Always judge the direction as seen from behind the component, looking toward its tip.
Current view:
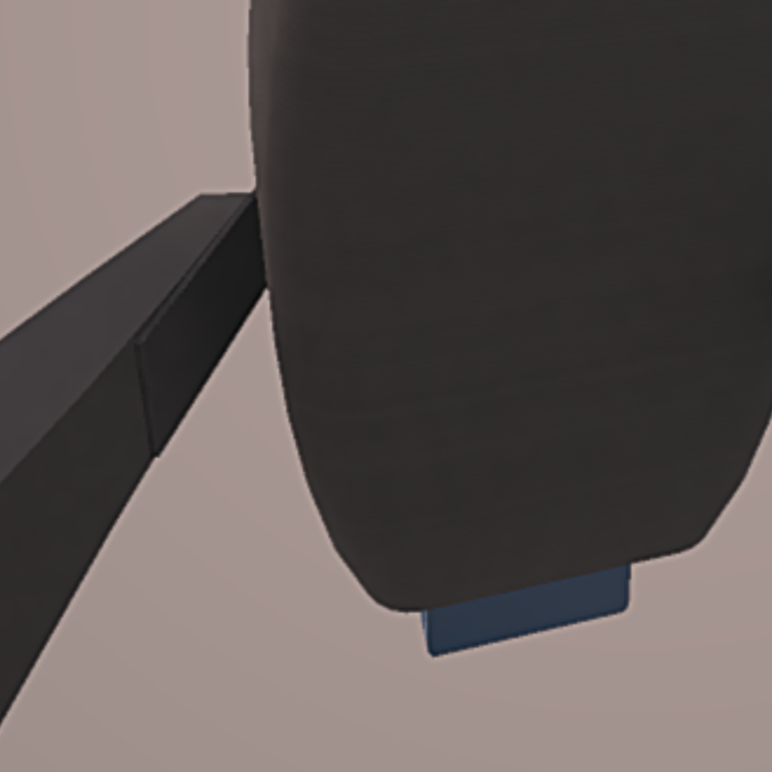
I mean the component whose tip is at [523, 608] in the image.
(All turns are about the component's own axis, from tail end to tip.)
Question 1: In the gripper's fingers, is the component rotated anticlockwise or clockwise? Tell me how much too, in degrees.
18.8° anticlockwise
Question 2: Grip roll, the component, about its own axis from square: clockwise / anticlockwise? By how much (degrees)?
18.8° anticlockwise
